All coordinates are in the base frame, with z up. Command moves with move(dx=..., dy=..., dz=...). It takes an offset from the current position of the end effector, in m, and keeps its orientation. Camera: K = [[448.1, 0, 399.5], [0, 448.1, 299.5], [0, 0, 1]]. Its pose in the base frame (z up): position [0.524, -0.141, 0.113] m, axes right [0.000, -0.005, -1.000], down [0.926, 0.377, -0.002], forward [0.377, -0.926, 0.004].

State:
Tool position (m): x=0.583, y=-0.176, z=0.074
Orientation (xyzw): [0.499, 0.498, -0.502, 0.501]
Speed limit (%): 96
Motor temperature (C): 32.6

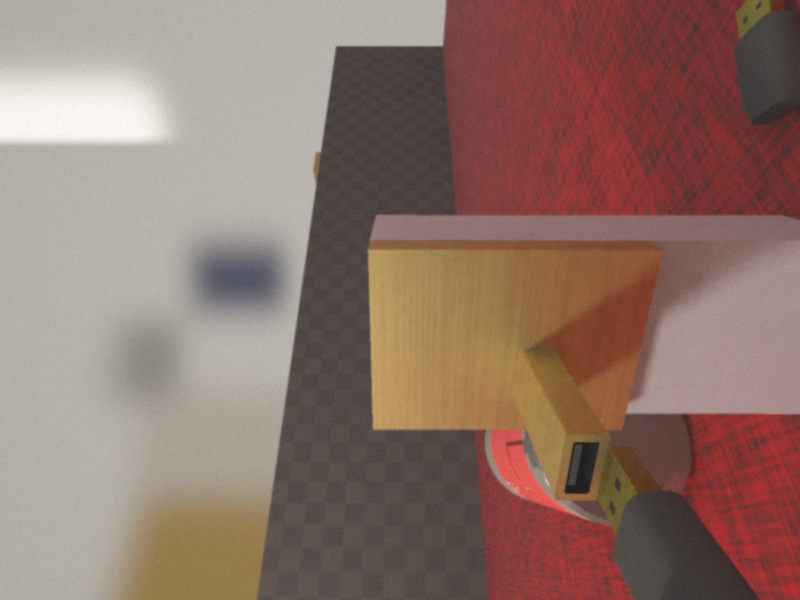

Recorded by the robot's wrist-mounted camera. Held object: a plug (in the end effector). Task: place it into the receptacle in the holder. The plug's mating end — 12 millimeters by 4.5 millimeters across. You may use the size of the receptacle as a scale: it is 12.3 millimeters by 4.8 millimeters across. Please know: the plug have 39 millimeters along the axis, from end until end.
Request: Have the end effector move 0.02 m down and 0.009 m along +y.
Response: move(dx=0.000, dy=0.009, dz=-0.020)

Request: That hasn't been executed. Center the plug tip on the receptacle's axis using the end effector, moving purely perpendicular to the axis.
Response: move(dx=0.001, dy=0.000, dz=0.005)
